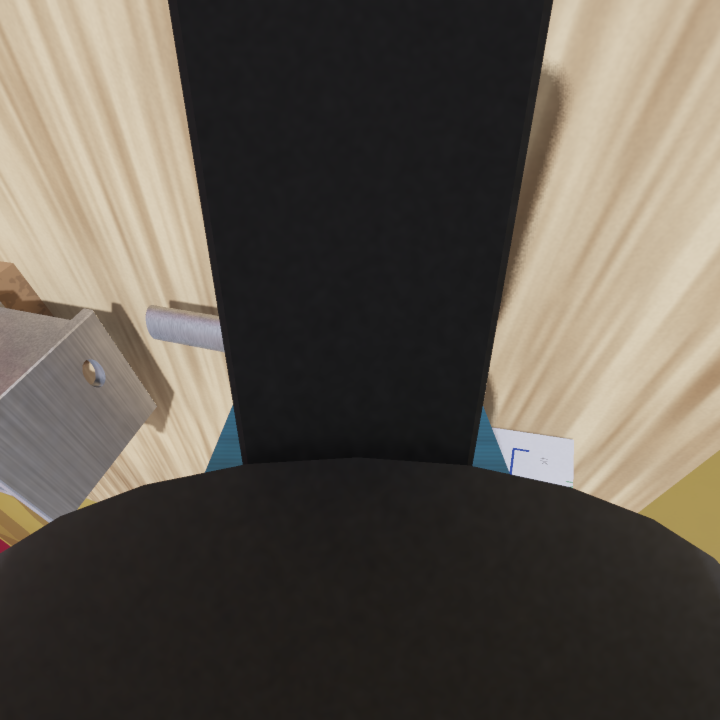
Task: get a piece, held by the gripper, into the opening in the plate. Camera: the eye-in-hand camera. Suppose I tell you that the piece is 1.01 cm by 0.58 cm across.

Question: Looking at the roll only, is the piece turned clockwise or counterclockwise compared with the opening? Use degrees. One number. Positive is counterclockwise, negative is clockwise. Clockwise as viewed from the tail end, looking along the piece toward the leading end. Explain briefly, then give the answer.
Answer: Across its leading end, its midline runs from [149, 306] to [156, 336]
Matched to the opening, that would run from [145, 309] to [159, 334]
So it's rolled about 17° clockwise
=> -17
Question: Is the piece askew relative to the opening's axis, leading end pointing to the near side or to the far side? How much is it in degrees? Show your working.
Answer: If it were straight, the piece would be seen about 49° from end-on
It's seen about 49° from end-on
Its tail end leans 49 - 49 = 0°
=> 0°
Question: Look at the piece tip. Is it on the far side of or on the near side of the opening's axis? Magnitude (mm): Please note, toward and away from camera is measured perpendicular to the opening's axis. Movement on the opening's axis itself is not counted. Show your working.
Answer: Leading end at [152, 322], opening at [94, 373]
Gap along the axis ≈ 19.6 mm
Pushed straight in, it lands at [97, 312]
Its miss has a component of 11.9 px to the near side
Scale that way ≈ 2.88 px/mm
Offset = 11.9 / 2.88 = 4.1 mm
=> Near side, 4.1 mm
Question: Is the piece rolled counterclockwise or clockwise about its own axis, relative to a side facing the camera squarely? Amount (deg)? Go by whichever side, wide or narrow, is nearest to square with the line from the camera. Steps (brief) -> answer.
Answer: Across its leading end, its midline runs from [149, 306] to [156, 336]
Square to the camera, that would run from [155, 305] to [150, 338]
So it's rolled about 31° counterclockwise
=> Counterclockwise, 31°
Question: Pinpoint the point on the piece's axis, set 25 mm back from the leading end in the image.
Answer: [232, 336]
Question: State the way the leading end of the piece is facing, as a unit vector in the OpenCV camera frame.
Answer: [-0.95, -0.17, 0.28]
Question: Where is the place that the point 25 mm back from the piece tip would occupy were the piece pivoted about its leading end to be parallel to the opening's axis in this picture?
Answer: [231, 336]
